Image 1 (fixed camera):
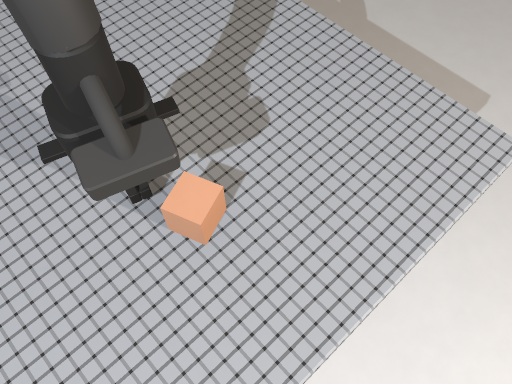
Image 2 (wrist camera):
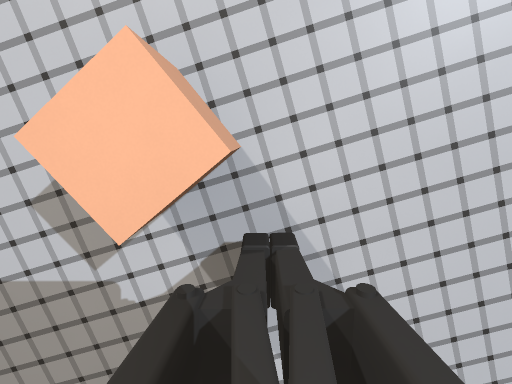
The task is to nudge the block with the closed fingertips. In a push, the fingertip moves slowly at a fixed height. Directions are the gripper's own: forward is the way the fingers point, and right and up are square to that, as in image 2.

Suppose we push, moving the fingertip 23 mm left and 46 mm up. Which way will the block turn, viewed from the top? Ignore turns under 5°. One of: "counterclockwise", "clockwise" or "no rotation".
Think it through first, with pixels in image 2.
The push goes from (269, 261) to (208, 151).
In image 2, it goes mostly up.
The center of mass is at (152, 142). Projected to the push's height, it's at (161, 142).
The push's line passes right of the center of mass.
Pushing up, right of the center of mass, turns it counterclockwise.
Answer: counterclockwise
